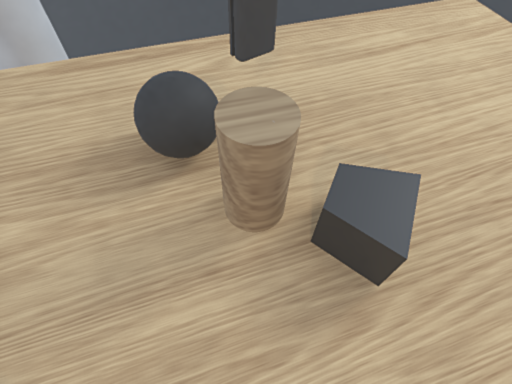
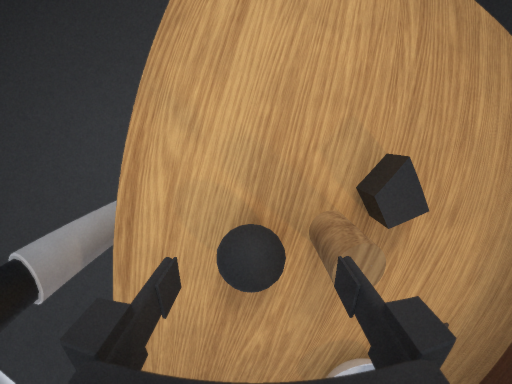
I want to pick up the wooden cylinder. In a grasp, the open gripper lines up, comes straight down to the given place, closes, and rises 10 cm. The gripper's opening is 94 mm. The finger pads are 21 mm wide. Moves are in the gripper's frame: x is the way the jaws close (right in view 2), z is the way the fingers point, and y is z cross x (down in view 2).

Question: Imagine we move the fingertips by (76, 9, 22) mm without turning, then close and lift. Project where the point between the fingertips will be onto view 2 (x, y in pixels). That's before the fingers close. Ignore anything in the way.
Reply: (363, 265)

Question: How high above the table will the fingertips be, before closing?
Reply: 79 mm

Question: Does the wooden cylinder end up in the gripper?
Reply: Yes
